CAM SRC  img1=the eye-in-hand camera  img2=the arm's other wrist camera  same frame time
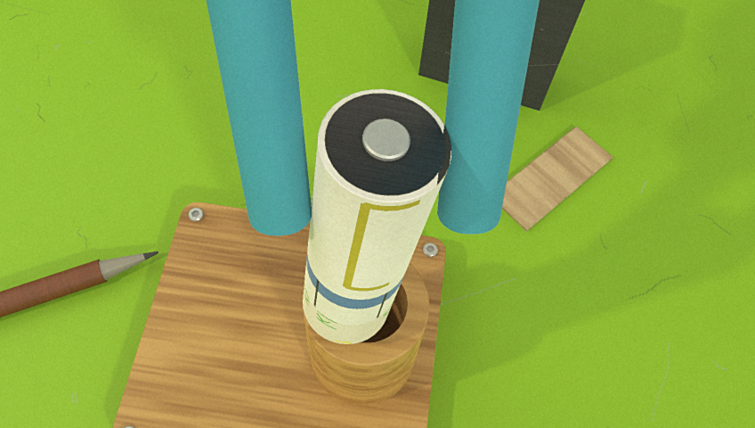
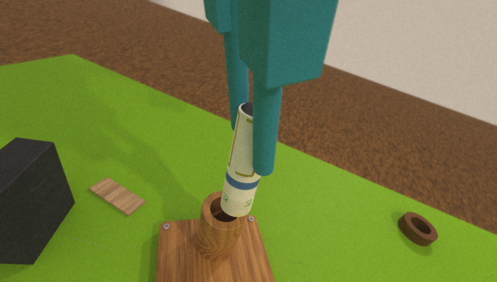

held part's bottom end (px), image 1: (346, 302)
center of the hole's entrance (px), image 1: (366, 302)
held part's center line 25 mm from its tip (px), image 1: (356, 260)
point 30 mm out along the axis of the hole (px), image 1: (369, 254)
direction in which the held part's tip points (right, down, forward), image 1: [-0.13, 0.47, 0.87]
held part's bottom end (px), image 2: (235, 204)
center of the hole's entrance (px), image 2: (225, 208)
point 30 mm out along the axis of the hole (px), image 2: (233, 179)
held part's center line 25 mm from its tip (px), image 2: (242, 176)
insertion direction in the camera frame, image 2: [-0.24, 0.77, 0.58]
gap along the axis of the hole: 10.3 mm
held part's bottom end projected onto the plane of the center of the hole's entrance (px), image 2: (232, 213)
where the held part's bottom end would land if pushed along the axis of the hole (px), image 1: (346, 317)
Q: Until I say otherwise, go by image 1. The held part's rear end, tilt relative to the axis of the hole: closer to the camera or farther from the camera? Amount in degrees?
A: 0°
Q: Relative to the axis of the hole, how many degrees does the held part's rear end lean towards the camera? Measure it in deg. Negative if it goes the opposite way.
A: 0
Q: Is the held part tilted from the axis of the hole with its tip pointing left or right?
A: left
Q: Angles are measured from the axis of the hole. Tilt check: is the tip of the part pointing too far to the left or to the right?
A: left
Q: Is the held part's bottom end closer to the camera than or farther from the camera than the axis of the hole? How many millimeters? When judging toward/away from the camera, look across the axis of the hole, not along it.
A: 4.1 mm closer
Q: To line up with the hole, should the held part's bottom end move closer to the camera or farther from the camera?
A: farther
